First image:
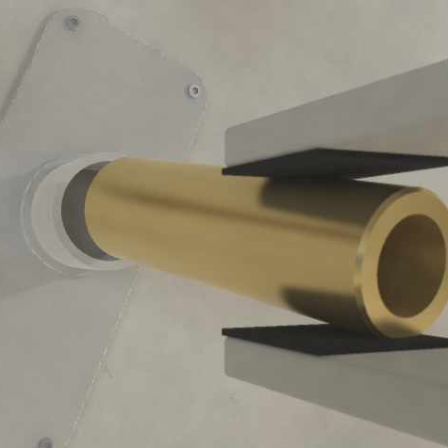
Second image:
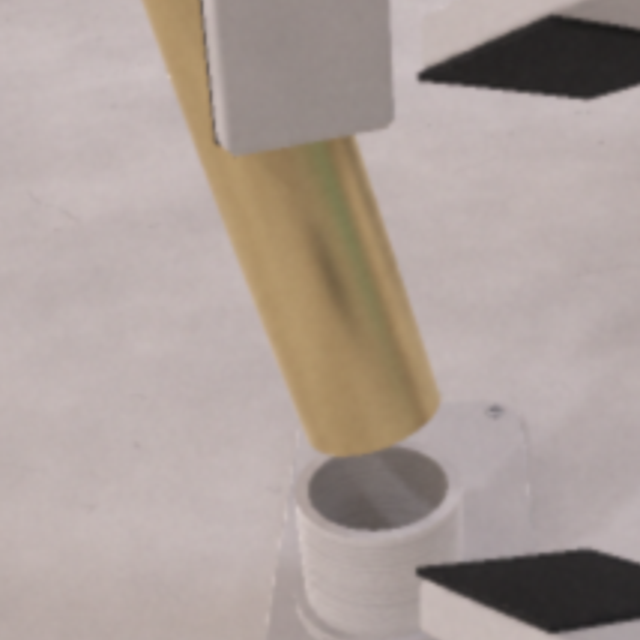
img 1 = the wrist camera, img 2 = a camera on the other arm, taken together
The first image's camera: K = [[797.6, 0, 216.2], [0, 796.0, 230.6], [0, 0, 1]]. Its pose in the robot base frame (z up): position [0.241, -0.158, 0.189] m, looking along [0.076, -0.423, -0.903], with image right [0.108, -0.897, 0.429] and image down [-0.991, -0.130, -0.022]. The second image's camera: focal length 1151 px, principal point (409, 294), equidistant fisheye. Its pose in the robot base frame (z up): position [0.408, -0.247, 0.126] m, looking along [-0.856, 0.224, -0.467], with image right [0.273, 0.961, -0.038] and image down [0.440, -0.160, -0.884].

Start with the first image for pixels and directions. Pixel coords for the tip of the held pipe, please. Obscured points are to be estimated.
(130, 207)
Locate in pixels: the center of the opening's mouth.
(110, 211)
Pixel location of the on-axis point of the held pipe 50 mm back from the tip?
(283, 239)
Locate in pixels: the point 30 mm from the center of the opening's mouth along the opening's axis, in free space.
(156, 204)
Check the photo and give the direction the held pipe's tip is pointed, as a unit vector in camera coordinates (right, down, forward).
[-0.60, -0.13, 0.79]
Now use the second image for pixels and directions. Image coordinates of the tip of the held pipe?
(373, 414)
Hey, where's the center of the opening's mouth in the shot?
(377, 486)
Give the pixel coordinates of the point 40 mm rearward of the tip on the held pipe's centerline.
(291, 186)
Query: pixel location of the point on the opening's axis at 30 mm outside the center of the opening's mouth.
(367, 329)
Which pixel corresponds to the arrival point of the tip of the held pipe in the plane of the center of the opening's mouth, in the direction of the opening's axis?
(377, 486)
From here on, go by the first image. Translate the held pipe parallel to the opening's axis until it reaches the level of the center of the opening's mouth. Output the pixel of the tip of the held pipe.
(110, 210)
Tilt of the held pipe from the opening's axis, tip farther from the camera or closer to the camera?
closer
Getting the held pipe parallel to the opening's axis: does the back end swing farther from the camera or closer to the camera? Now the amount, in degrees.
closer, 11°
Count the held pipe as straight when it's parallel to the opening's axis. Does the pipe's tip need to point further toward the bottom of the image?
Yes
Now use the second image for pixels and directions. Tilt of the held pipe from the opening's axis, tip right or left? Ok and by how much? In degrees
right, 14°
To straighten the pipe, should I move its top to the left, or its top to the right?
Top to the right
